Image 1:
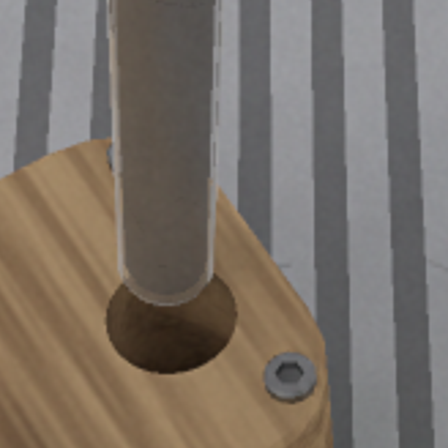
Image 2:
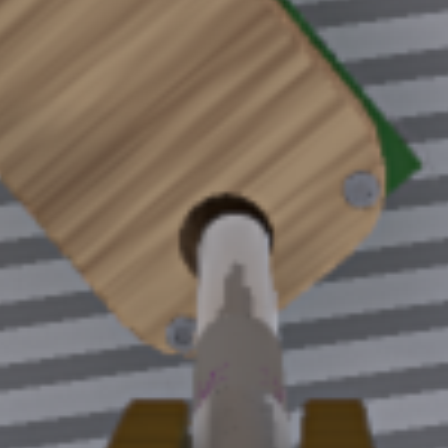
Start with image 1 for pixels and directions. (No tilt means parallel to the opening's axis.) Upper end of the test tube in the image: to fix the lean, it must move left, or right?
left
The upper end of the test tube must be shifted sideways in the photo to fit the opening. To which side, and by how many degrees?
Left, 7°
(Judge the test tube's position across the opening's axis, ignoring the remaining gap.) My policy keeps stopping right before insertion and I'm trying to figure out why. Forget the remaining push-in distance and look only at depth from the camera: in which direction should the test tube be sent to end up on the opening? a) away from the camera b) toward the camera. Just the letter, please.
b
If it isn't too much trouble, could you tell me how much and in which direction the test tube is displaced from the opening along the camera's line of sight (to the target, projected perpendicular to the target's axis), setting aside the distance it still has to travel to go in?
1 mm away from the camera
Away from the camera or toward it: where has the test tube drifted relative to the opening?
Away from it
